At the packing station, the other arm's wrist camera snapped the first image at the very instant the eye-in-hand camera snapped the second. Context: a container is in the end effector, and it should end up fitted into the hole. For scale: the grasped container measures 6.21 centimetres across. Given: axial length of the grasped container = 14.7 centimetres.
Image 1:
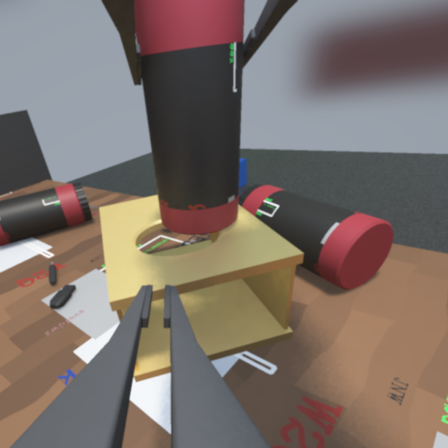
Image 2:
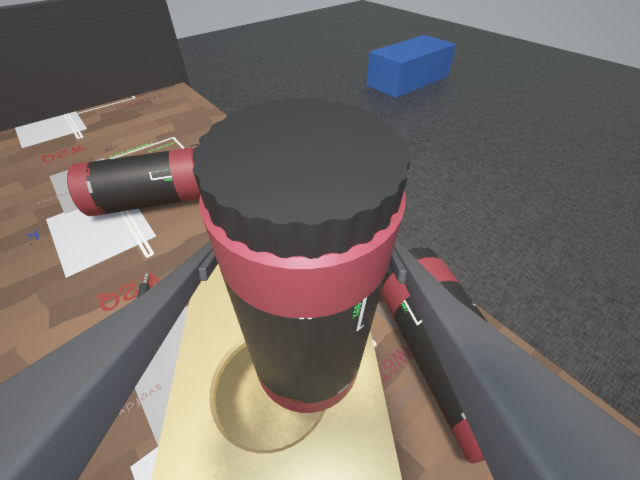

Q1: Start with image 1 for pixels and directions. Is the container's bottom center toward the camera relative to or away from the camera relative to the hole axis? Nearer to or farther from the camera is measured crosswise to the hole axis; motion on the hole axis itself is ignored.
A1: away
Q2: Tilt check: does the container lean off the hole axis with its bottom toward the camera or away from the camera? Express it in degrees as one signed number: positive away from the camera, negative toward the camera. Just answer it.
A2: 2
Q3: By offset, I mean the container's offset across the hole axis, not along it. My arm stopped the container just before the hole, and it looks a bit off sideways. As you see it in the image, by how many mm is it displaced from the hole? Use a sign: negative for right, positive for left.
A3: -19.2 mm
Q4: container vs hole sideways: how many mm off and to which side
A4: 19.2 mm, right
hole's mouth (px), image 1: [176, 233]
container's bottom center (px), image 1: [199, 218]
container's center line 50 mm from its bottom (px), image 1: [195, 153]
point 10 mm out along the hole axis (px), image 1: [174, 221]
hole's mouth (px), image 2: [270, 383]
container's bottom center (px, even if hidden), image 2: [307, 358]
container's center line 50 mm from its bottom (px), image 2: [306, 318]
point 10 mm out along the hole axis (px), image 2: [268, 376]
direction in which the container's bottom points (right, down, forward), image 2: [-0.02, 0.66, 0.75]
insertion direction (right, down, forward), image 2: [0.01, 0.69, 0.73]
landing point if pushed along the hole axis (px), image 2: [308, 360]
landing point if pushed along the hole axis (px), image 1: [199, 221]
